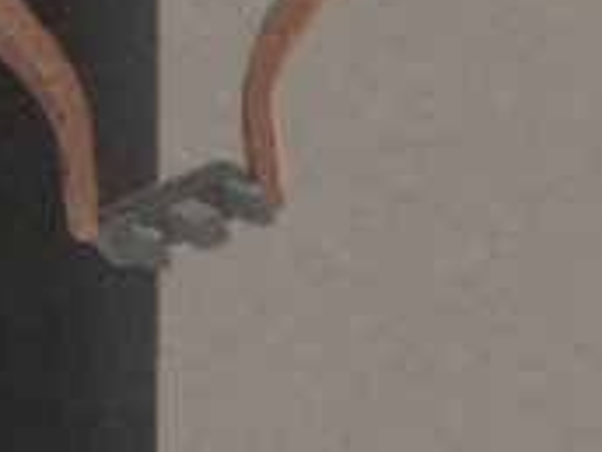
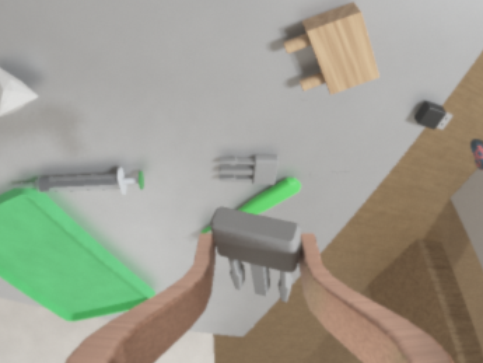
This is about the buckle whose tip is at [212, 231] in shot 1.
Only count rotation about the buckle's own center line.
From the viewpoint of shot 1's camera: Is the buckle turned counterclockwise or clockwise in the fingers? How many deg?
18° counterclockwise

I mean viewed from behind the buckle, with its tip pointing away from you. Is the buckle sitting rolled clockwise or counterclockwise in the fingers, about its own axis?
Clockwise

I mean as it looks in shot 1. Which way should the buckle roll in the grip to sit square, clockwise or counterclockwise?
Clockwise

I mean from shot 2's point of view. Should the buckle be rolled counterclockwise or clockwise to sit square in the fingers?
Counterclockwise
